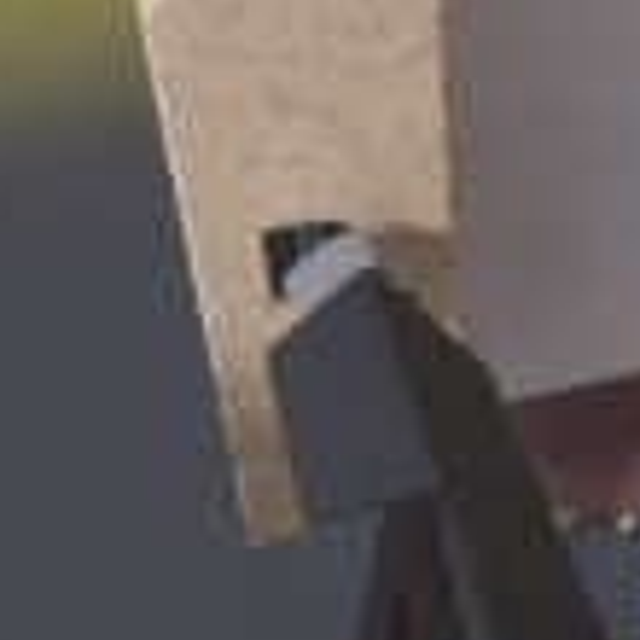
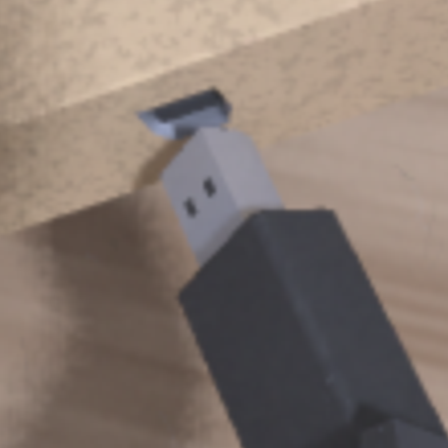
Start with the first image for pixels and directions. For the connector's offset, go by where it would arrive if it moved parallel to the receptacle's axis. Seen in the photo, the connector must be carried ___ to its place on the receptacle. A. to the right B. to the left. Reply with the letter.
B
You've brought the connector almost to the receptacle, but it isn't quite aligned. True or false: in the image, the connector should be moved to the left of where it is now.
True
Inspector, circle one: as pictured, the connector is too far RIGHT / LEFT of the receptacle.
Right
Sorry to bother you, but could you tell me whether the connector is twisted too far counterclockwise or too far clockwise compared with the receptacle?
Counterclockwise
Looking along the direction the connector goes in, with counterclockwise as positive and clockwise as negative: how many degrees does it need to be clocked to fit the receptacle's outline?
-35°
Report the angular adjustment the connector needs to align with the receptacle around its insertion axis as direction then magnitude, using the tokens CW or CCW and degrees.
CW 35
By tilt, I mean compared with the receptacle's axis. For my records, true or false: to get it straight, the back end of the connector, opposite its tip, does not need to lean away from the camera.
False
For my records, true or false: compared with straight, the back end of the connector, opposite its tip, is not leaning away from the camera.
True
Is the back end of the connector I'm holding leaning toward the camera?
Yes.
